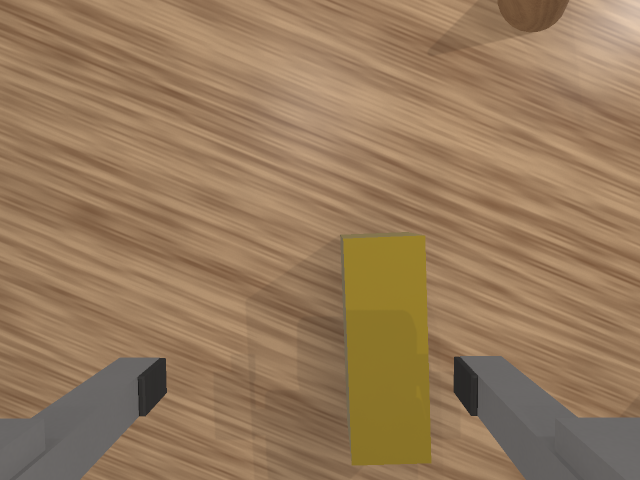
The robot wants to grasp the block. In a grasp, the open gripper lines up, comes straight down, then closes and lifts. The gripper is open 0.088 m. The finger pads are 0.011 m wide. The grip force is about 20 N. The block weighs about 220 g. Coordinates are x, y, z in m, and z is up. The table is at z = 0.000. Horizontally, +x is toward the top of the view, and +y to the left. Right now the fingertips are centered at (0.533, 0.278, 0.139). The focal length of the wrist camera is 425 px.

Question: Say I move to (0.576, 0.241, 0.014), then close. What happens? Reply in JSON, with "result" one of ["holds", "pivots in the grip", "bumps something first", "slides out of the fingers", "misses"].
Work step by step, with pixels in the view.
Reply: Open fingertips: (306, 227) and (455, 226)
Their height above the table: 0.014 m
Way in: clear.
The fingers overlap it by 0.034 m from their tips.
Width at the pads: 0.041 m
Once gripped, the pads press on it head-on.
Weight: about 220 g
Center of mass: (381, 339), 0.060 m horizontally from the middle of where it's gripped
The pads can hold that.
Answer: {"result": "holds"}

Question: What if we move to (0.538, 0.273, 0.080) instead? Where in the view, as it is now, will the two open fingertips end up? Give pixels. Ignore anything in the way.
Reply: (228, 314) and (426, 313)

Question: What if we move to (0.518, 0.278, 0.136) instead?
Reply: (172, 416) and (449, 415)
